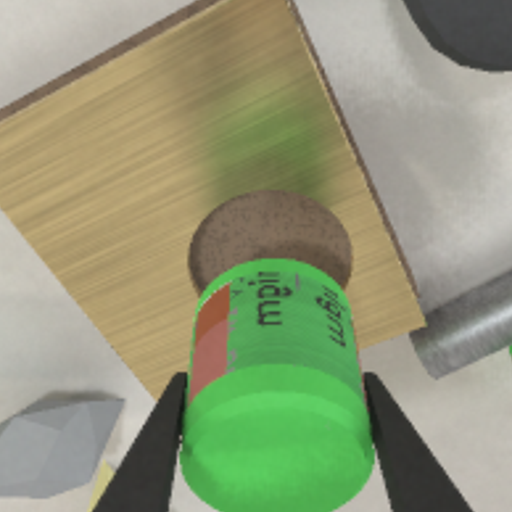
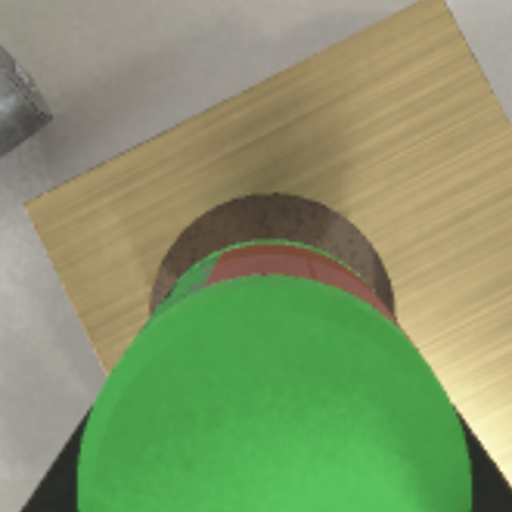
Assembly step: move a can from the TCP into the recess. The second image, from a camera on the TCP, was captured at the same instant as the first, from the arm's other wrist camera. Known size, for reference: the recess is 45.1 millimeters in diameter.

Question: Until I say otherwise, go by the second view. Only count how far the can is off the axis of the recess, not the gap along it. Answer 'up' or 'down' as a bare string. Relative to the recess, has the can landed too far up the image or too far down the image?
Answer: down
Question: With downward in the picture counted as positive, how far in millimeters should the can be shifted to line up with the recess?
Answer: -1.9 mm
